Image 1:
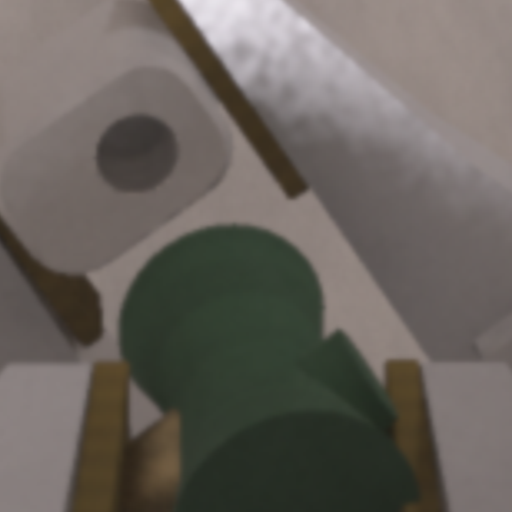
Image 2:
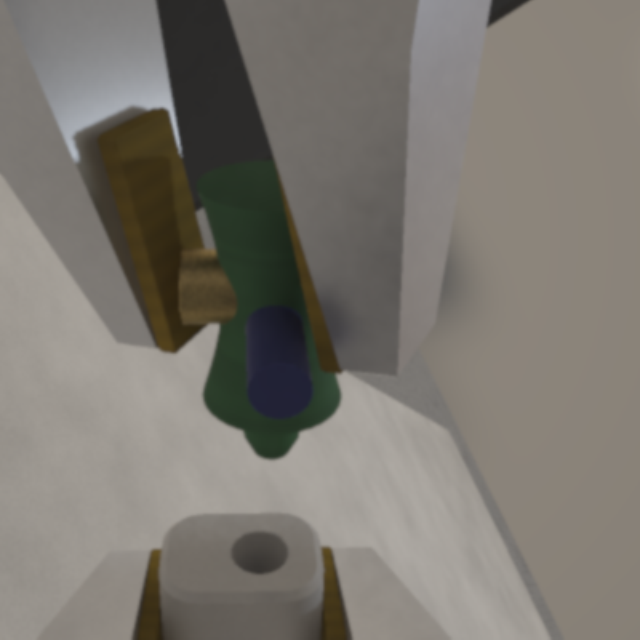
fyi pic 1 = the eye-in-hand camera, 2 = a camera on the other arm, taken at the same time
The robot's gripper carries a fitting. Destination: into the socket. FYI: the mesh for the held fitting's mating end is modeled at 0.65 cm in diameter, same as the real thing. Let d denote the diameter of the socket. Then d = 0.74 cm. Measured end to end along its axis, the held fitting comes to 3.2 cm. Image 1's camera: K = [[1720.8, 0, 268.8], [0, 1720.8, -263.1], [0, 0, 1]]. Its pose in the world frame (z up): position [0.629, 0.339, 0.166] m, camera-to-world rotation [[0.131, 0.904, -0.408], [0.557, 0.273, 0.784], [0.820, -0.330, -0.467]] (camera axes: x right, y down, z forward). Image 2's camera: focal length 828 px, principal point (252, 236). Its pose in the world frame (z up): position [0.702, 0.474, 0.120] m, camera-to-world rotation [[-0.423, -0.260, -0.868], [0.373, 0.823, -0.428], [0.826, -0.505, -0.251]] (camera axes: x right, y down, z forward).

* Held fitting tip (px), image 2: (271, 448)
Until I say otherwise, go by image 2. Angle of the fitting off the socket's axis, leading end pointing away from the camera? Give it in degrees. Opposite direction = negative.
0
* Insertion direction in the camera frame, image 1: [-0.21, -0.17, 0.96]
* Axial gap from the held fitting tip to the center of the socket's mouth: 18.6 mm
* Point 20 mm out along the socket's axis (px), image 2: (260, 421)
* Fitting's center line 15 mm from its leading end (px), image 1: (241, 375)
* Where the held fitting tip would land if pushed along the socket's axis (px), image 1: (169, 174)
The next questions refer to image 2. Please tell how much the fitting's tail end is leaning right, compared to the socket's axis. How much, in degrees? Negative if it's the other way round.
0
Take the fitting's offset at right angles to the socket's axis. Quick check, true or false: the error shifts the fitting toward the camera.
True
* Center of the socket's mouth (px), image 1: (137, 154)
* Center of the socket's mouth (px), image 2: (259, 551)
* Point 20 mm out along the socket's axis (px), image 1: (171, 260)
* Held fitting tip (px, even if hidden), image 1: (205, 273)
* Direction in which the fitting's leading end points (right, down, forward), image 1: [-0.21, -0.17, 0.96]
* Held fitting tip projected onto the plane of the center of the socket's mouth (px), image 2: (270, 570)
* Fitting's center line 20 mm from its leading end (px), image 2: (272, 294)
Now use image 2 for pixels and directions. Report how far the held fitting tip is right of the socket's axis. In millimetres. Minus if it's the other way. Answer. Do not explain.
+1.3
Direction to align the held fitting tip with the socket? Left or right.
Left
